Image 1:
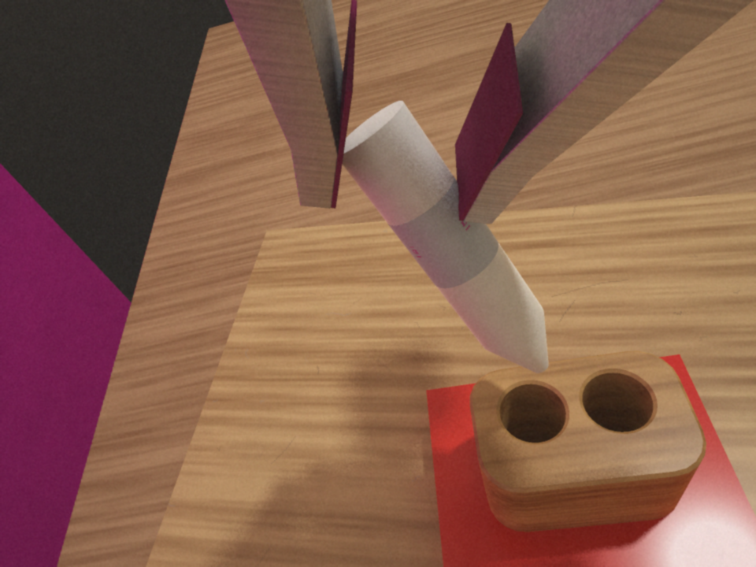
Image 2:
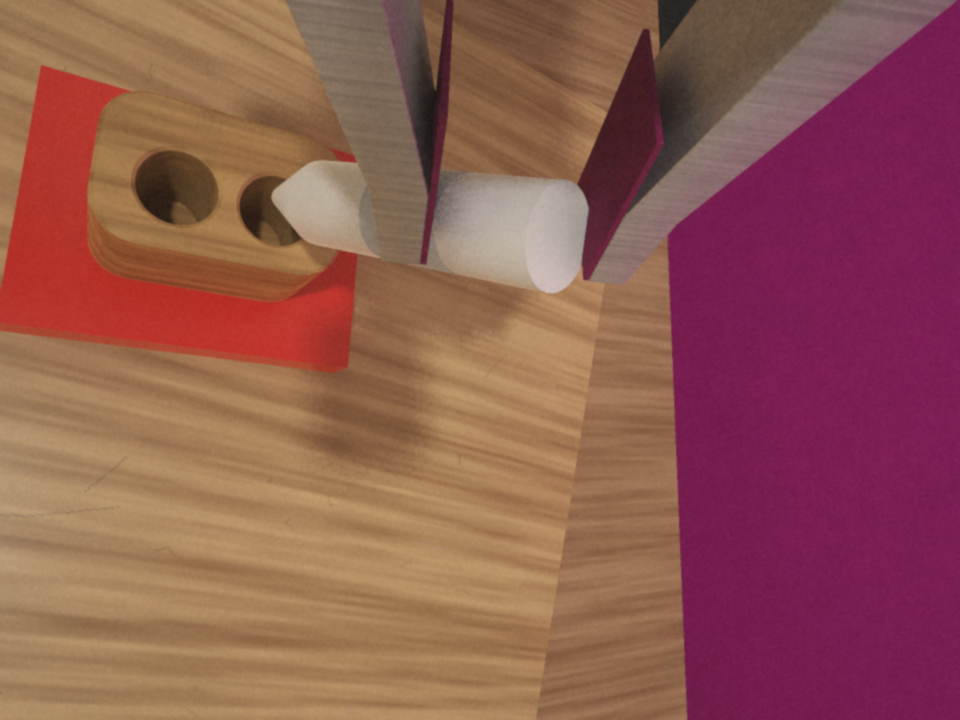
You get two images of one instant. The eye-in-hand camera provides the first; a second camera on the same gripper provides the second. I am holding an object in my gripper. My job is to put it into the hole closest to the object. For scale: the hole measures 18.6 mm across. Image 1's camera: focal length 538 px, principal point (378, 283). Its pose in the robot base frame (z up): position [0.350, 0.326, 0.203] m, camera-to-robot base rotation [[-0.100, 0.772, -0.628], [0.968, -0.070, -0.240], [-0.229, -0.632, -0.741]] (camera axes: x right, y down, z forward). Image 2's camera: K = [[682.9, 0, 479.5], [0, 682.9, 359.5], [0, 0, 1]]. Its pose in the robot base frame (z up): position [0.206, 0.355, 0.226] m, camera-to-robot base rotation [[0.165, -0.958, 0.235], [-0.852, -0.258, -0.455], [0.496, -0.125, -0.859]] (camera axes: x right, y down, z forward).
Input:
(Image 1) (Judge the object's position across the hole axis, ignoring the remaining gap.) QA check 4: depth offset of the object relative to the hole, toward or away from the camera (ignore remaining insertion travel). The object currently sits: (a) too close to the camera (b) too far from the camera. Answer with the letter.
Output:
b
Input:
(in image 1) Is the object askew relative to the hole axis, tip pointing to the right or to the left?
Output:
Right
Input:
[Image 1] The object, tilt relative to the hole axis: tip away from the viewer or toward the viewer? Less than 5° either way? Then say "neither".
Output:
Toward
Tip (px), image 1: (540, 366)
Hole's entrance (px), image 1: (532, 411)
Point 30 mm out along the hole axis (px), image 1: (530, 356)
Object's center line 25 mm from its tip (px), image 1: (494, 302)
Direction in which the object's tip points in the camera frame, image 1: [0.59, 0.71, 0.40]
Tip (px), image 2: (280, 197)
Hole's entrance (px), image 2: (277, 209)
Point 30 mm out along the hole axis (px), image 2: (310, 166)
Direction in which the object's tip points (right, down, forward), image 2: [-0.76, -0.23, 0.61]
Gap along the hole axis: 18 mm
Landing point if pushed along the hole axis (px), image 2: (263, 220)
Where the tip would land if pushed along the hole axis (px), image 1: (541, 398)
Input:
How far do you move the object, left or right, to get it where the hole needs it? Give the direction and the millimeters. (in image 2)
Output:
4 mm right
